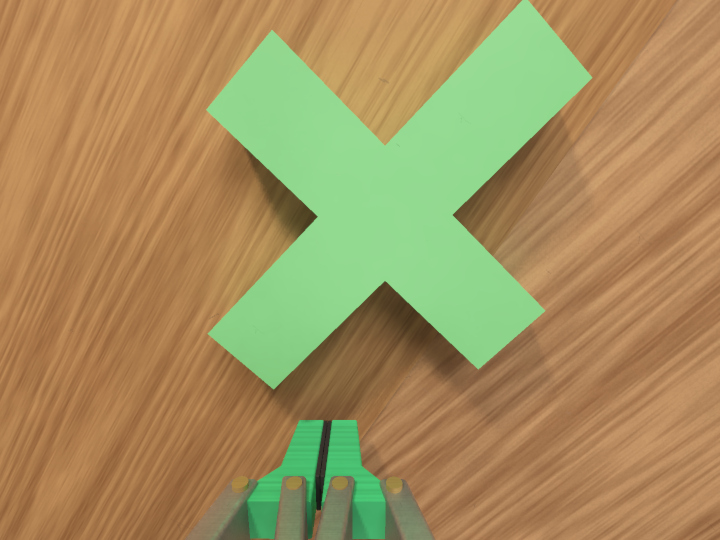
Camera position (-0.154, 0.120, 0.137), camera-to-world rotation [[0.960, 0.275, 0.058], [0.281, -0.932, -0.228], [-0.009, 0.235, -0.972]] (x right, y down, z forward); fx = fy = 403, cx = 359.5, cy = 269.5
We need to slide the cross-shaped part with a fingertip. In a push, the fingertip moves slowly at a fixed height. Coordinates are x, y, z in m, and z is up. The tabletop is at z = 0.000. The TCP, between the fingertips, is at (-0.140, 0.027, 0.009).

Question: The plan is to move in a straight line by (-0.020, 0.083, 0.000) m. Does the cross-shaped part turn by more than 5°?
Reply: Yes

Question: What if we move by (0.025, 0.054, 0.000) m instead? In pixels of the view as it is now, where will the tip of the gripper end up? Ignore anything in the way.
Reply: (440, 319)
